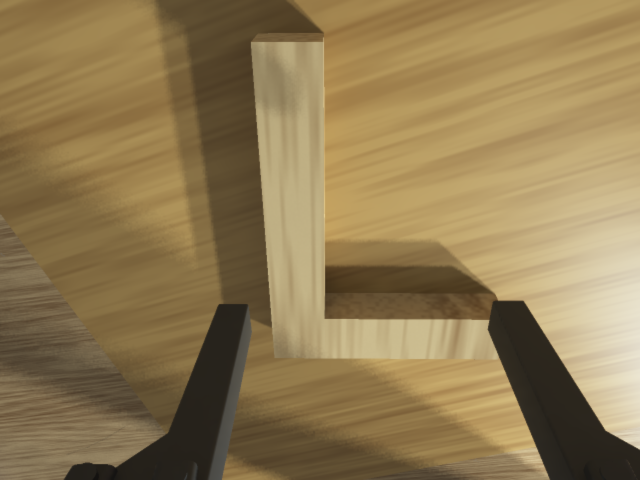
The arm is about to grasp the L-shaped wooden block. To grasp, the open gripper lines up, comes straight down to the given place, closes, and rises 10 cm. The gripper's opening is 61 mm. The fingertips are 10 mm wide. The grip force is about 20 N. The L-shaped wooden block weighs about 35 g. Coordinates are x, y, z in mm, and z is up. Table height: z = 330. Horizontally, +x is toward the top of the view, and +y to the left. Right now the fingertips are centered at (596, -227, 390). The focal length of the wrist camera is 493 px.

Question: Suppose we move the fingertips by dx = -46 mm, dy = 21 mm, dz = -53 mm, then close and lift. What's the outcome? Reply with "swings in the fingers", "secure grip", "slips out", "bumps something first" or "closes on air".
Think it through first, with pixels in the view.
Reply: Open fingertips: (223, 321) and (377, 319)
Their height above the table: 6 mm
Way in: a finger hits the L-shaped wooden block at (381, 325).
Answer: bumps something first

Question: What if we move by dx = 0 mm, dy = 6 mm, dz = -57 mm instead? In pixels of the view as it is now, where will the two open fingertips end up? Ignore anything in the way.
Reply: (256, 215) and (429, 212)

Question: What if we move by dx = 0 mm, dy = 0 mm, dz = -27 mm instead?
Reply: (262, 260) and (464, 257)

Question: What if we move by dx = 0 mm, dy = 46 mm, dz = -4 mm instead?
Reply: (78, 308) and (309, 305)

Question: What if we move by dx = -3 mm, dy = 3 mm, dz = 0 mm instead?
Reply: (239, 326) and (476, 324)
